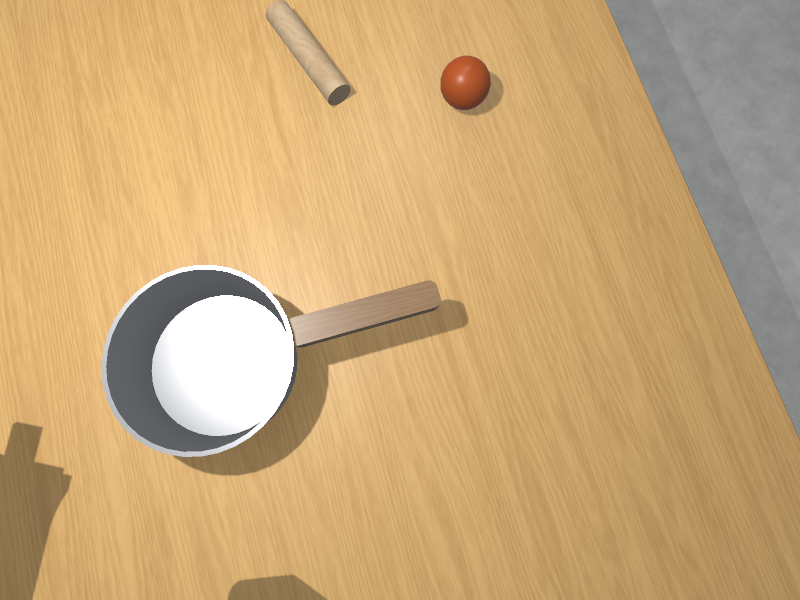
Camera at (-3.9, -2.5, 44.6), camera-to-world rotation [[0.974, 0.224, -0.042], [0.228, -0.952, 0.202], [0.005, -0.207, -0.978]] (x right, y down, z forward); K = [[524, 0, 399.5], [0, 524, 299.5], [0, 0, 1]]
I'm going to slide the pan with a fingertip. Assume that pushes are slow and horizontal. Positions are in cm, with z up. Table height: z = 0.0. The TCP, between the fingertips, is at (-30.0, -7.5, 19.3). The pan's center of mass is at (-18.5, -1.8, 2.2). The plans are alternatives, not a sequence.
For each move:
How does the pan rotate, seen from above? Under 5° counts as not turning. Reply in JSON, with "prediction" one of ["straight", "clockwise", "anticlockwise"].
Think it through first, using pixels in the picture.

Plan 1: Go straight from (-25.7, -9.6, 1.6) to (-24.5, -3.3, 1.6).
Center of mass: (224, 359)
Path: (109, 434) to (149, 361)
Looking along the push, its line passes 5.6 cm left of the center of mass.
Pushing on the left turns it clockwise.
Answer: {"prediction": "clockwise"}

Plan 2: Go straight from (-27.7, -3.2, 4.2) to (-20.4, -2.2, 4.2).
Center of mass: (224, 359)
Path: (95, 347) to (190, 356)
Looking along the push, its line passes 0.1 cm right of the center of mass.
That leaves almost no lever to turn it.
Answer: {"prediction": "straight"}
